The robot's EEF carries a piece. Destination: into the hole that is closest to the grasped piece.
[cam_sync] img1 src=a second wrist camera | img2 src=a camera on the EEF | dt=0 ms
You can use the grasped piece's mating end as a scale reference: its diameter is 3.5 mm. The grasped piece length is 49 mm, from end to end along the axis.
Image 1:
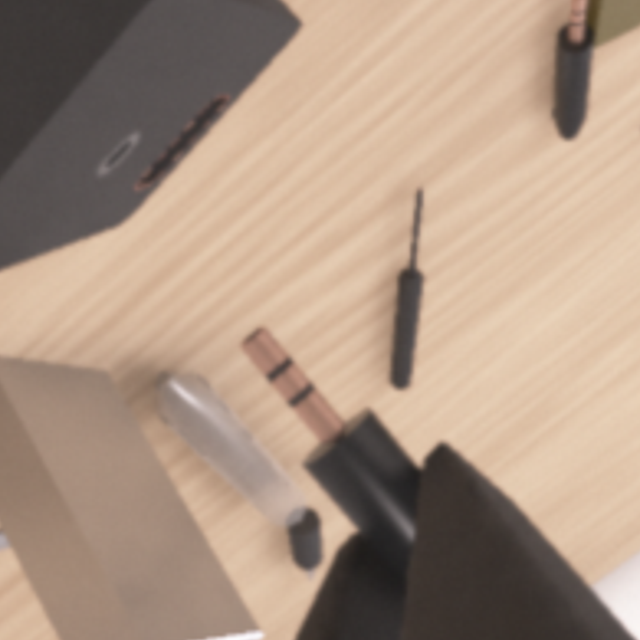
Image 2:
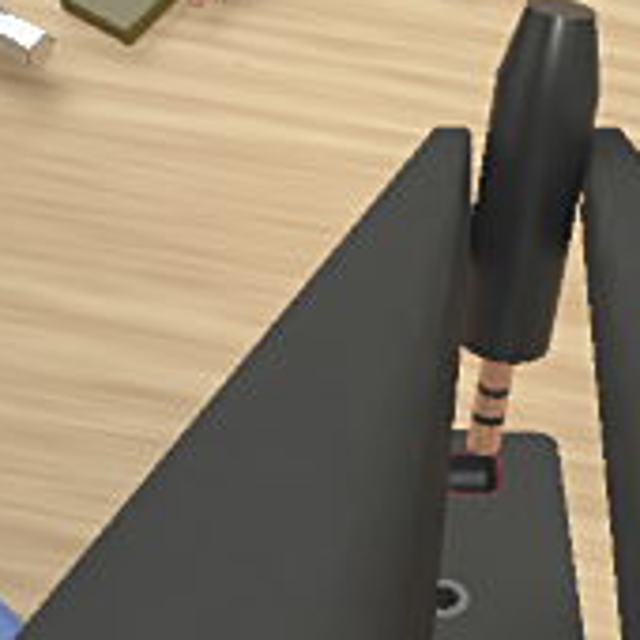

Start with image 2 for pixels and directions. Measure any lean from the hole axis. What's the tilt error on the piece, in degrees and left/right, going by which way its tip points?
5° left
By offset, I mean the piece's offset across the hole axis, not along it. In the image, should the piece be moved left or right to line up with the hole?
Left
